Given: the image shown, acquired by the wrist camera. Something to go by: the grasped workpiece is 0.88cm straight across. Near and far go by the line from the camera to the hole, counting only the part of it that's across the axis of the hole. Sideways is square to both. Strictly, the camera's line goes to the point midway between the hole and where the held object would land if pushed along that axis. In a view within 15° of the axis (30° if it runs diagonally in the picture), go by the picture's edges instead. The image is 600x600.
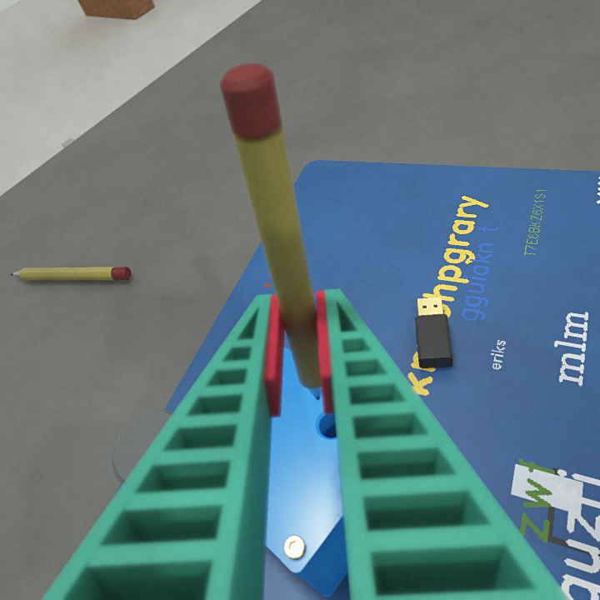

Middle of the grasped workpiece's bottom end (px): [318, 399]
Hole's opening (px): [331, 423]
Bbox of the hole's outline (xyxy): [318, 411, 345, 437]
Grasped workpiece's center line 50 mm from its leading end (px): [293, 289]
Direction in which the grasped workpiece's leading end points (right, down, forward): [0.14, 0.67, 0.73]
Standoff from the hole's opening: 25.2 mm
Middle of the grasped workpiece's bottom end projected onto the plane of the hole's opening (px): [333, 431]

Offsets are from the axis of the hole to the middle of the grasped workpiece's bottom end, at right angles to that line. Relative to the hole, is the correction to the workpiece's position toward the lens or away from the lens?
Away from the lens

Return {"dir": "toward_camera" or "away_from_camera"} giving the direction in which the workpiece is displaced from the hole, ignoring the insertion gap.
{"dir": "toward_camera"}

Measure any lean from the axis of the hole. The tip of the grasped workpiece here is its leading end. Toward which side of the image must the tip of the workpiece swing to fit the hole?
Right

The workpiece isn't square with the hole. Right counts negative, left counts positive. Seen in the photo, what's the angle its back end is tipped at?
-6°

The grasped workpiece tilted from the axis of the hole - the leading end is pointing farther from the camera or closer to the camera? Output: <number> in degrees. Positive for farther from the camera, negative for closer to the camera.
-1
